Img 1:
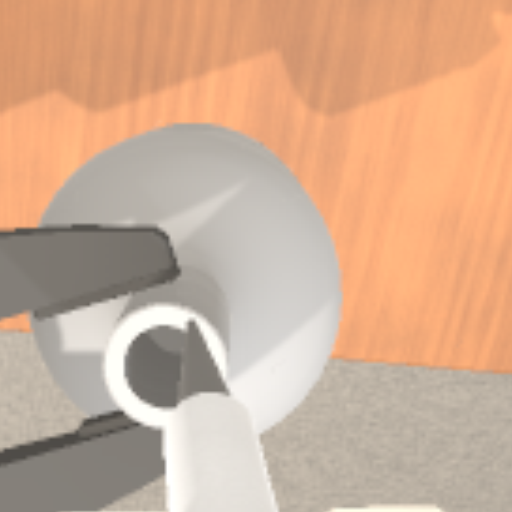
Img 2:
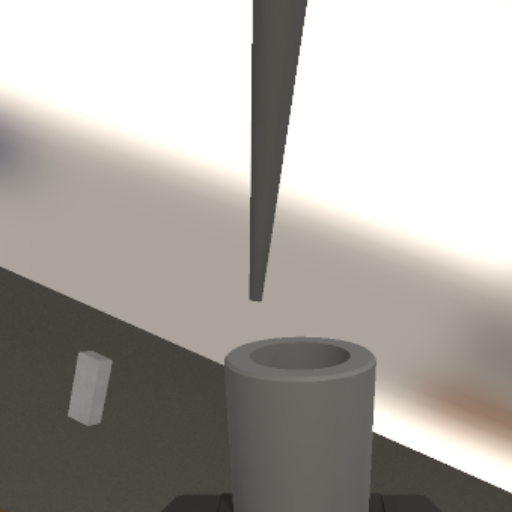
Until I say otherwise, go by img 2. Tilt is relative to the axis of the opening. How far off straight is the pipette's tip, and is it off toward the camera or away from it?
2°, toward the camera

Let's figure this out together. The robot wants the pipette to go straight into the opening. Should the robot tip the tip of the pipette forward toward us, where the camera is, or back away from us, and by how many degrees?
Back away from us, 2 degrees.

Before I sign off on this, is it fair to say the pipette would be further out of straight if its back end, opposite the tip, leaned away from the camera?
Yes

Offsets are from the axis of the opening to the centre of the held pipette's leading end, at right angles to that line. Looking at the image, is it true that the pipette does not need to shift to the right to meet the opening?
No

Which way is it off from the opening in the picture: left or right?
Left

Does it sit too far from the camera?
Yes.

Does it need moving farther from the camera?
No.

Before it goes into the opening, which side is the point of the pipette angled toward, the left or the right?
It's angled toward the left.

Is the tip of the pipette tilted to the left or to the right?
The tip is tilted to the left.
